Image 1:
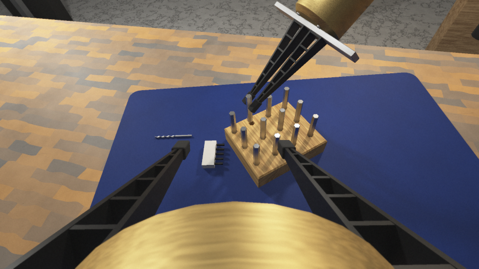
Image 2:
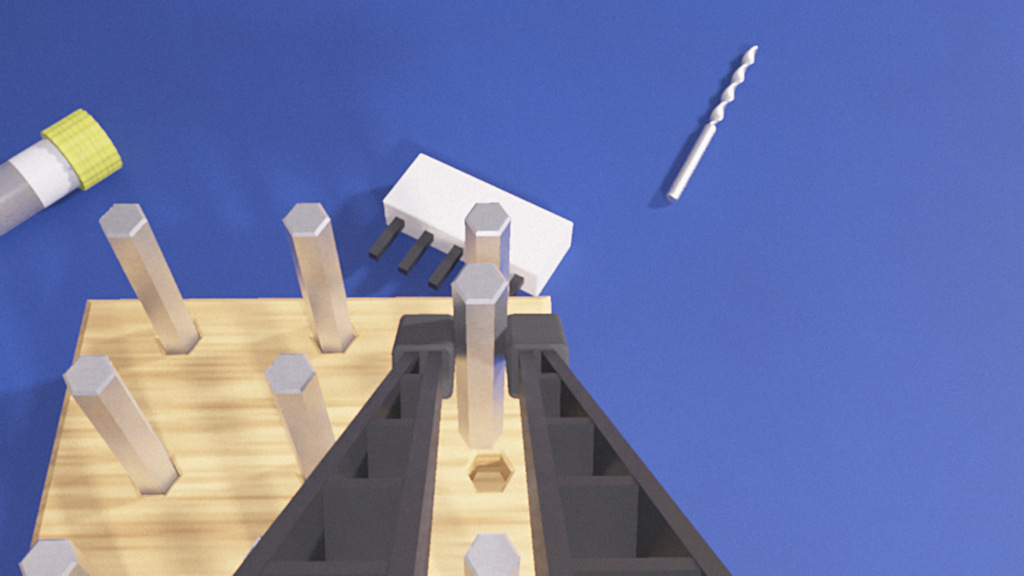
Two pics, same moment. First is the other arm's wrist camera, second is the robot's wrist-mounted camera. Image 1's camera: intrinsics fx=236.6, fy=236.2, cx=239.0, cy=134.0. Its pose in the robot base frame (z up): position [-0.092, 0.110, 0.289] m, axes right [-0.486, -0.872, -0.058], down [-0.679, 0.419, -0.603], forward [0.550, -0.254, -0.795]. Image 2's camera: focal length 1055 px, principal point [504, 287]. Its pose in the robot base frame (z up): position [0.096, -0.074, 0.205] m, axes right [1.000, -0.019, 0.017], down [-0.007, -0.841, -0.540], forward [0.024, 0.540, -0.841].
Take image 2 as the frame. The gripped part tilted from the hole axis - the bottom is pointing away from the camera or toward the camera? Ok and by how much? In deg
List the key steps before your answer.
If it were straight, the gripped part would be seen about 25° from end-on
It's seen about 26° from end-on
Its back end leans 26 - 25 = 1° away from the camera, so its bottom points toward the camera
=> toward, 1 deg
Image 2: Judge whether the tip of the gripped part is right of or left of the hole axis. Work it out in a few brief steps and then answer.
Bottom at [480, 432], hole at [488, 470]
Gap along the axis ≈ 9.0 mm
Pushed straight in, it lands at [480, 453]
Its miss has a component of 7.9 px left
Scale that way ≈ 5.52 px/mm
Offset = 7.9 / 5.52 = 1.4 mm
=> left
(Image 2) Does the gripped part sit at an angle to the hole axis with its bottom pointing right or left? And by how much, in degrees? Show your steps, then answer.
Bottom at [480, 432]
30 mm back along its center line: [480, 346]
If it were straight, that would be at [480, 348]
The difference has a component of 0.0 px right
At about 6.62 px/mm, that's 0.0 / 6.62 = 0.0 mm
Its back end leans asin(0.0 / 30) = 0° that way
=> 0 deg
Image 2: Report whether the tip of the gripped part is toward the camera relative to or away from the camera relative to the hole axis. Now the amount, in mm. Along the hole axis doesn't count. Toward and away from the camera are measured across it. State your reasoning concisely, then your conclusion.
Image 2: bottom at [480, 432], hole at [488, 470]
Image 1: bottom at [250, 120], hole at [251, 123]
Let g be the gap along the axis, d the offset away from image 2's camera, and s the offset to the right in image 2
s ≈ -1.4 mm
In image 2 it looks 6.5 mm out along the axis: 0.39 g + 0.92 d + 0.01 s = 6.5
In image 1 it looks 3.6 mm out along the axis: 0.64 g - 0.37 d + 0.67 s = 3.6
Solving: g = 9.0 mm, d = 3.3 mm
=> away, 3.3 mm
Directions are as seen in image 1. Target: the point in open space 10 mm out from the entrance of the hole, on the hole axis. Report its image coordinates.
[251, 118]
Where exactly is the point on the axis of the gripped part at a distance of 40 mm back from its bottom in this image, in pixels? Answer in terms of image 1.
[248, 100]
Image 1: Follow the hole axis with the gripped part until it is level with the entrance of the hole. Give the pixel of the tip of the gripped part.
[250, 124]
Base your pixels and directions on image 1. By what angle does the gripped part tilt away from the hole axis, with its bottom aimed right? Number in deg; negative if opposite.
1
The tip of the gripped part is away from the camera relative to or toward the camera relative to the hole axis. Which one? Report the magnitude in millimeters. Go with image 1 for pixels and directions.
toward, 2.8 mm
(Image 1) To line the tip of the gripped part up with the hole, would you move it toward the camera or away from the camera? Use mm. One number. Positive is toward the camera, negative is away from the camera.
-2.8
